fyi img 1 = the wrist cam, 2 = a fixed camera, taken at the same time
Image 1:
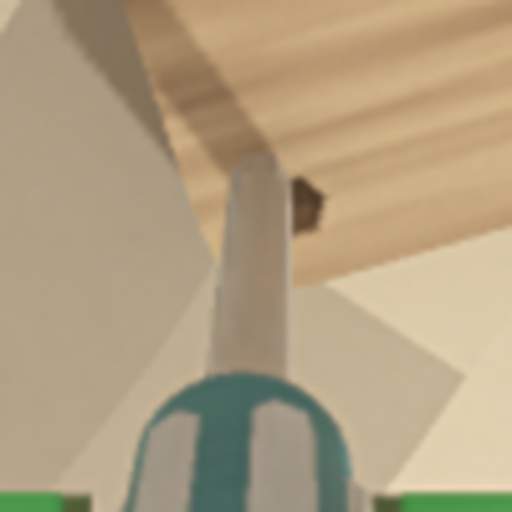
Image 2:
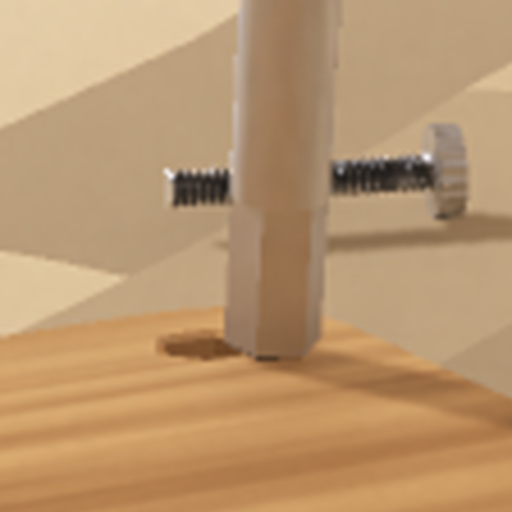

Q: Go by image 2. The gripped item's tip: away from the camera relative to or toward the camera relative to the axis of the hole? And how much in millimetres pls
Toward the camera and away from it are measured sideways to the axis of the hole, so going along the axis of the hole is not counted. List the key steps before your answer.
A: Image 2: tip at (272, 345), hole at (209, 344)
Image 1: tip at (259, 179), hole at (293, 207)
Let g be the gap along the axis, d the offset away from image 2's camera, and s the offset to the right in image 2
s ≈ 3.8 mm
In image 2 it looks -0.2 mm out along the axis: 0.96 g + 0.26 d = -0.2
In image 1 it looks -3.0 mm out along the axis: 0.37 g + 0.89 d - 0.26 s = -3.0
Solving: g = 0.5 mm, d = -2.4 mm
Final answer: toward, 2.4 mm
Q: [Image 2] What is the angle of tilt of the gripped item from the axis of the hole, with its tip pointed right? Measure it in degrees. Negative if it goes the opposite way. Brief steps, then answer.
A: Tip at (272, 345)
20 mm back along its center line: (288, 38)
If it were straight, that would be at (267, 25)
The difference has a component of 20.6 px right
At about 16.73 px/mm, that's 20.6 / 16.73 = 1.2 mm
Its rear end leans asin(1.2 / 20) = 3° that way, so its tip points left
Final answer: -3
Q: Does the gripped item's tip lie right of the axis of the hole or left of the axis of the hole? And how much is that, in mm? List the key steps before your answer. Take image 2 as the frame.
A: Tip at (272, 345), hole at (209, 344)
Gap along the axis ≈ 0.5 mm
Pushed straight in, it lands at (272, 353)
Its miss has a component of 62.9 px right
Scale that way ≈ 16.41 px/mm
Offset = 62.9 / 16.41 = 3.8 mm
Final answer: right, 3.8 mm
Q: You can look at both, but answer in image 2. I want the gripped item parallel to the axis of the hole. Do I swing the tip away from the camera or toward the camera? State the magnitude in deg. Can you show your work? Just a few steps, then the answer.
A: If it were straight, the gripped item would be seen about 75° from end-on
It's seen about 67° from end-on
Its rear end leans 75 - 67 = 8° toward the camera, so its tip points away from the camera
Final answer: toward, 8°
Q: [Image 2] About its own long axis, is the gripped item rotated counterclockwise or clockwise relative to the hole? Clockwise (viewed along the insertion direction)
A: clockwise
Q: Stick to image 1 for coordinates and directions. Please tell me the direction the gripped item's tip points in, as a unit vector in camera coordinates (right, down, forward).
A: [0.04, -0.42, 0.91]
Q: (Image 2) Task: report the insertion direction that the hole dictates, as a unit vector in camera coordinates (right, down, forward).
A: [-0.01, 0.97, 0.23]
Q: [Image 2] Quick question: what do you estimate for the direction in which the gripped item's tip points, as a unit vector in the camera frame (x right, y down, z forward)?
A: [-0.09, 0.93, 0.35]
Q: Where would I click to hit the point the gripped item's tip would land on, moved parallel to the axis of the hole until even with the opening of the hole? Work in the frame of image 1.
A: (259, 177)
